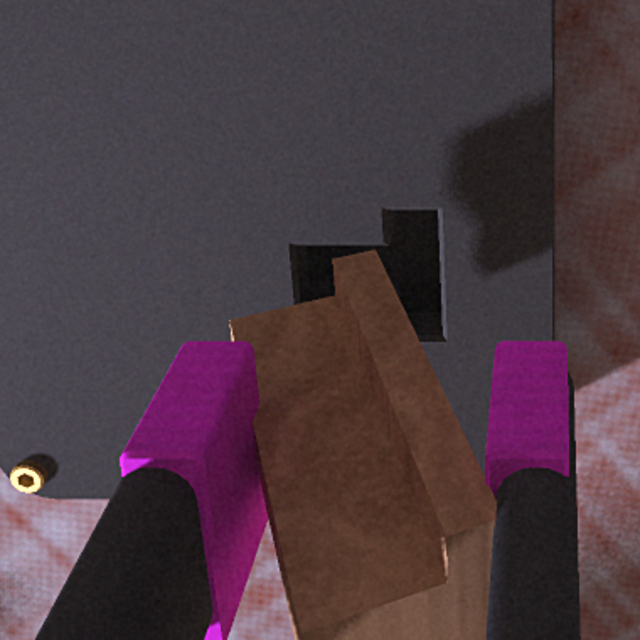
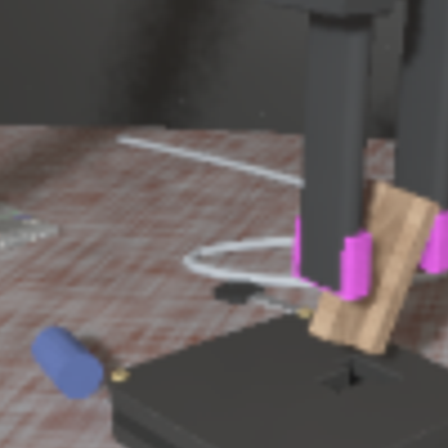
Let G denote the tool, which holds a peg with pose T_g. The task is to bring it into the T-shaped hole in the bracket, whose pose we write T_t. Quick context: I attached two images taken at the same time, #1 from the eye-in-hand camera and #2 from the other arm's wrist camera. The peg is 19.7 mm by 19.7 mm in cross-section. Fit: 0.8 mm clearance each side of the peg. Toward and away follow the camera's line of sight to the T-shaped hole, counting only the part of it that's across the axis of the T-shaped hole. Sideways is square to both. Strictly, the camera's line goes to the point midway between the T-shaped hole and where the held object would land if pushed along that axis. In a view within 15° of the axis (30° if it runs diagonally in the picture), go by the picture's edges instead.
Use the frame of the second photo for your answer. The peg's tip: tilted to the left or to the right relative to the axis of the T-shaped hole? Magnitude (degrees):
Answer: left, 19°
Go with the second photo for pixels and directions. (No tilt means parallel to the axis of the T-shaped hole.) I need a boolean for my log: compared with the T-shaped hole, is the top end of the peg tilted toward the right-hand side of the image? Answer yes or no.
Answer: yes
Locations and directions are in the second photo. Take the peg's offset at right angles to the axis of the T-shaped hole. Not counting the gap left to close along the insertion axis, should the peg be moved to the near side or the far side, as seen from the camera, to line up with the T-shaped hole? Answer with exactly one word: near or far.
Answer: far
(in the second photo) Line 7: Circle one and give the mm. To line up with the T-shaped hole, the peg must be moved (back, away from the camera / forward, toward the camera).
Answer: Back, away from the camera, 3.7 mm
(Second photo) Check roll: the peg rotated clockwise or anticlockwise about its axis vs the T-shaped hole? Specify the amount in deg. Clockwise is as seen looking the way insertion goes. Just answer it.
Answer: 0°
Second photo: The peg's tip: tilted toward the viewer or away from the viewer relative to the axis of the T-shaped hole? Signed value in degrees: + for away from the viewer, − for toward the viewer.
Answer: -14
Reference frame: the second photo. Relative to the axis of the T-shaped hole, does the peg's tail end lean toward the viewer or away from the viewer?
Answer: away
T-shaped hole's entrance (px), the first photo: (368, 276)
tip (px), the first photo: (307, 327)
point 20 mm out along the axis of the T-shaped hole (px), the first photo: (341, 358)
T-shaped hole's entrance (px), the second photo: (352, 375)
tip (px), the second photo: (339, 339)
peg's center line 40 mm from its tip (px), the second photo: (387, 216)
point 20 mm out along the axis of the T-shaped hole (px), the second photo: (354, 315)
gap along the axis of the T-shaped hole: 0.0137 m
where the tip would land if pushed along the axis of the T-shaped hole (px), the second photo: (338, 379)
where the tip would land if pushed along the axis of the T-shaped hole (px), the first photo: (328, 273)
